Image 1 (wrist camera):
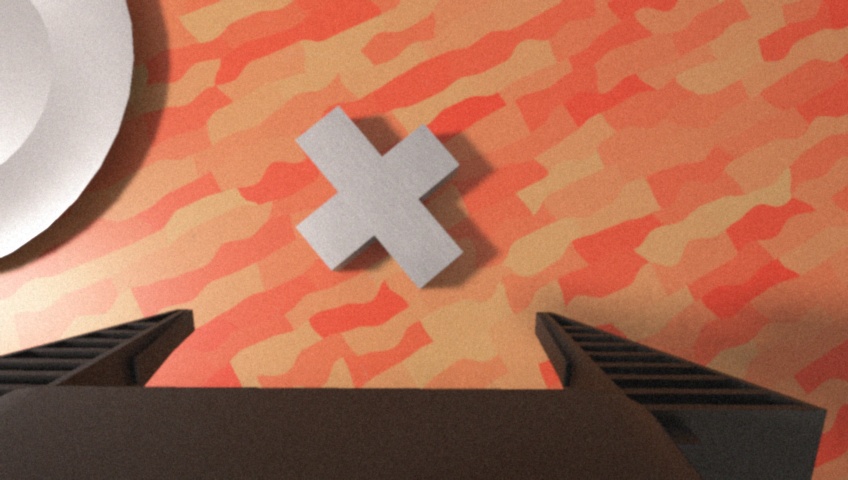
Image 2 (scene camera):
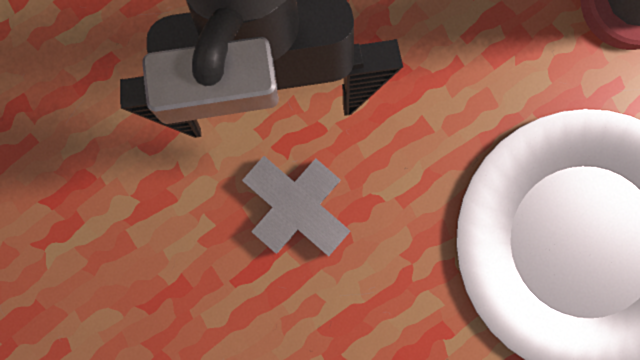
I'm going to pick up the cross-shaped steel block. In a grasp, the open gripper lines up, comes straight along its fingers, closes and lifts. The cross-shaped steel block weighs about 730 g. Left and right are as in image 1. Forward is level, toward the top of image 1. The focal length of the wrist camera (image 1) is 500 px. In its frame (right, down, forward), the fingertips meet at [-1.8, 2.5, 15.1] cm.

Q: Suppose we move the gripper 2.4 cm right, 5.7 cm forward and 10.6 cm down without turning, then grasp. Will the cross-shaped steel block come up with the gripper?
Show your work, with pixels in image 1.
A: Open fingertips: [335, 200] and [530, 202]
Their height above the table: 1.3 cm
Way in: a finger hits the cross-shaped steel block at [329, 210].
Answer: No

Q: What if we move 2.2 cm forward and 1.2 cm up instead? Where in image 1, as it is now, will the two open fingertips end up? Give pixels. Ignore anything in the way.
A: [179, 241] and [543, 245]

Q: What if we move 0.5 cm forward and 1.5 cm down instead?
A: [215, 302] and [524, 305]

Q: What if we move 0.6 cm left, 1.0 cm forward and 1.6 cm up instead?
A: [146, 286] and [524, 289]

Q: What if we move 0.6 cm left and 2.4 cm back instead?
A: [171, 403] and [518, 405]
